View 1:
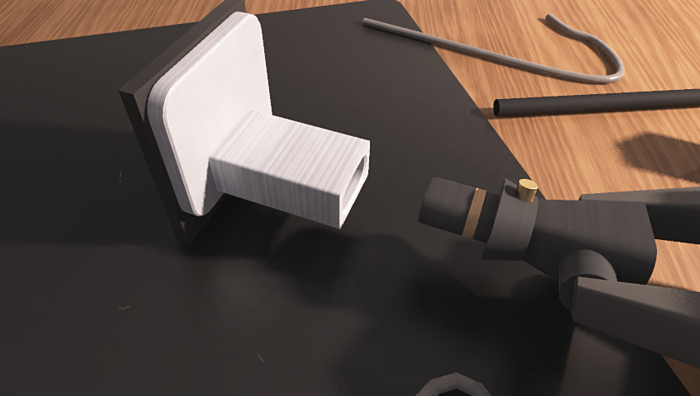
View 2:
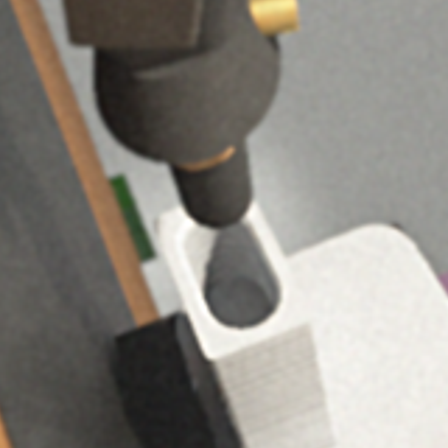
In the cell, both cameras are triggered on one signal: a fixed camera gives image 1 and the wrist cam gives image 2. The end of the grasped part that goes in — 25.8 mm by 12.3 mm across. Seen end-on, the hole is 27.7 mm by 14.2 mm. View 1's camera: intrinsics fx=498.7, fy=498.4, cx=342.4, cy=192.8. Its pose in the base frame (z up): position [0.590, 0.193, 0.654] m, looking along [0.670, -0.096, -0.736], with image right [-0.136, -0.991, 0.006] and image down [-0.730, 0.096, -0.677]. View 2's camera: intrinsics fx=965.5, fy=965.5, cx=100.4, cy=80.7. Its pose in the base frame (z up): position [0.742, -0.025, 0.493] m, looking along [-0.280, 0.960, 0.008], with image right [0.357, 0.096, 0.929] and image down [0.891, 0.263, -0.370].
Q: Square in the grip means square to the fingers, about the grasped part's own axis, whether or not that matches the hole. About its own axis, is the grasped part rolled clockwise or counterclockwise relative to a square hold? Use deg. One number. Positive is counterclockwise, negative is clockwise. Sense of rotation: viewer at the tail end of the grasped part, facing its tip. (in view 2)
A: 0
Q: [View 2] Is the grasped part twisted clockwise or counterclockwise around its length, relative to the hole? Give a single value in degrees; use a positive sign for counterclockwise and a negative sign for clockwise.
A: -16
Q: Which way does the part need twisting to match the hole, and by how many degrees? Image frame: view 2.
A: Counterclockwise, 16°
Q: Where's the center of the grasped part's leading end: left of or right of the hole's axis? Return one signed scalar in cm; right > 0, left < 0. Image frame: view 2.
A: 0.29
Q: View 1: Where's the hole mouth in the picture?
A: (355, 184)
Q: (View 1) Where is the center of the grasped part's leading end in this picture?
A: (426, 198)
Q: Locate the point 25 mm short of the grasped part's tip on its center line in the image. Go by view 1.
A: (489, 217)
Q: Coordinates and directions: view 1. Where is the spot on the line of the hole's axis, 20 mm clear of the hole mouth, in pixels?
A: (401, 197)
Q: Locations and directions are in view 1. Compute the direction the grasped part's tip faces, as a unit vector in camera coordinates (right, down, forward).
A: [-0.93, -0.28, 0.25]
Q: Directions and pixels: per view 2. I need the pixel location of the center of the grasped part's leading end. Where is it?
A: (215, 170)
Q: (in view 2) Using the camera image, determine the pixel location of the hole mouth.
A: (227, 265)
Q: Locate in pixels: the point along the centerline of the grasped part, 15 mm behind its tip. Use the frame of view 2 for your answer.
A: (199, 114)
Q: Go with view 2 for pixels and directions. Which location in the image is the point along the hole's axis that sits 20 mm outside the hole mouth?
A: (209, 206)
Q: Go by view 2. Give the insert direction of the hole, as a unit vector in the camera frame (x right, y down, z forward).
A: [0.26, 0.67, 0.70]
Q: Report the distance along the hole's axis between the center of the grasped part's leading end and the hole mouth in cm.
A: 2.98 cm
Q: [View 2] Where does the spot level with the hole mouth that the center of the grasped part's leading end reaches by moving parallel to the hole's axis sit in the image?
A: (242, 262)
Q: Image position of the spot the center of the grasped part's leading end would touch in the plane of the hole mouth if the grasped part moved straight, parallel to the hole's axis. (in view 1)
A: (355, 178)
